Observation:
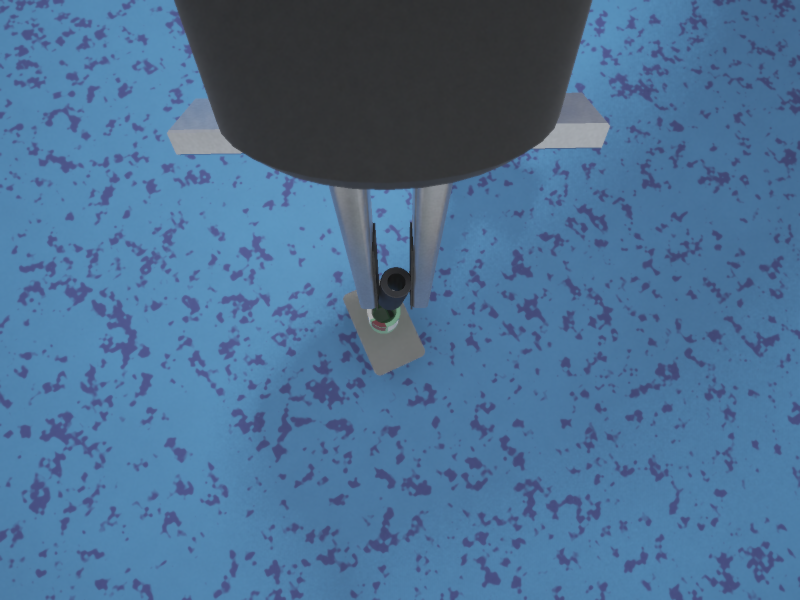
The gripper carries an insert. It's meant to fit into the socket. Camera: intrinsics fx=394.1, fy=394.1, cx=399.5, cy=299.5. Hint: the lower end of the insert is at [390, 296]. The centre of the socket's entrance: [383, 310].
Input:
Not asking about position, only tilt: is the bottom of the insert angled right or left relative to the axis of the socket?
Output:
Left

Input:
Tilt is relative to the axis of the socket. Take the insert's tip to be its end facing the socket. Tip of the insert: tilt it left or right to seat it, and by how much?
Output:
Right by 3.5°

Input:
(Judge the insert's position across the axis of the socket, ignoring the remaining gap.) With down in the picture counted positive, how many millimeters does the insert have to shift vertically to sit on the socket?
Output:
1.3 mm

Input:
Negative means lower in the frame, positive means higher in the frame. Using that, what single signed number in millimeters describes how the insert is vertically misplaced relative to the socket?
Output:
+1.3 mm

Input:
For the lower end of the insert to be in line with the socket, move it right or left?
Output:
Left

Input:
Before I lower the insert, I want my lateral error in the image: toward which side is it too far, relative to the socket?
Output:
The right.
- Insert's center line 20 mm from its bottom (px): [395, 284]
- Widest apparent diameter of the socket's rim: 25 px
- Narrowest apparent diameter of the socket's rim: 25 px
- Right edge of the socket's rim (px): [396, 310]
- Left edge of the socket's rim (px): [371, 310]
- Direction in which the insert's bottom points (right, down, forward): [-0.11, 0.19, 0.98]
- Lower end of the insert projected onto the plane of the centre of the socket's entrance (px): [389, 307]
